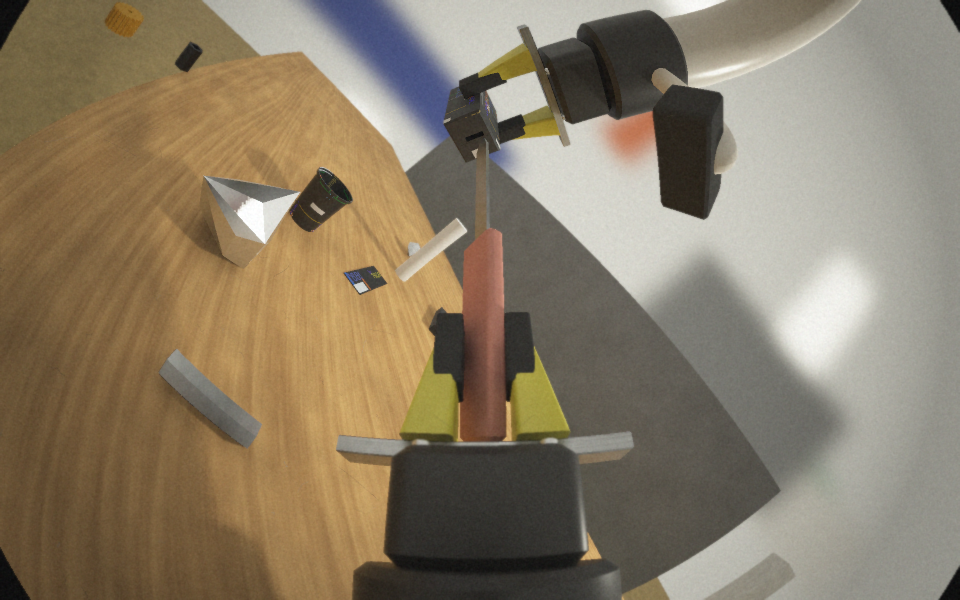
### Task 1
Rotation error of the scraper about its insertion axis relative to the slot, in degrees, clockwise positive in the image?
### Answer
-34.8

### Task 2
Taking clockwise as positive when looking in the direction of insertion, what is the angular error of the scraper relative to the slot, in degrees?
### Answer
-34.8°

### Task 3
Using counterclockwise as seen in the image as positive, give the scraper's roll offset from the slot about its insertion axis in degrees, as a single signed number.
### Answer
34.8

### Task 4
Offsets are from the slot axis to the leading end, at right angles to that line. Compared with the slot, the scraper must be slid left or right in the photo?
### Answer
Left

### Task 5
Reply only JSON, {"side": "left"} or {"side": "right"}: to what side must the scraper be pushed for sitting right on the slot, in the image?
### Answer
{"side": "left"}

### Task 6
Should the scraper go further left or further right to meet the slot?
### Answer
left

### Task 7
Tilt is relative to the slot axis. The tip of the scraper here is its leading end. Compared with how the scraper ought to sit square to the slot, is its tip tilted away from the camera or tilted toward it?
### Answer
Toward it

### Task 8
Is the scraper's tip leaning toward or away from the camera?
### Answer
It's leaning toward the camera.

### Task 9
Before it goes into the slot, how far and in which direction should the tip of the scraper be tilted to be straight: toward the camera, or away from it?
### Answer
10.4° away from the camera

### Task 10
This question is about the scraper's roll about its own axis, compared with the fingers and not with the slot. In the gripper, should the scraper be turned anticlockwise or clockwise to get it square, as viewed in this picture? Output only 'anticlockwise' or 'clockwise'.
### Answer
anticlockwise

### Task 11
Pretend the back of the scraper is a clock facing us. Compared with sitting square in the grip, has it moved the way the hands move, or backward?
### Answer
It has moved the way the hands move, 31.8°.

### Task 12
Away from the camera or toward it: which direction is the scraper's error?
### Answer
Toward the camera.
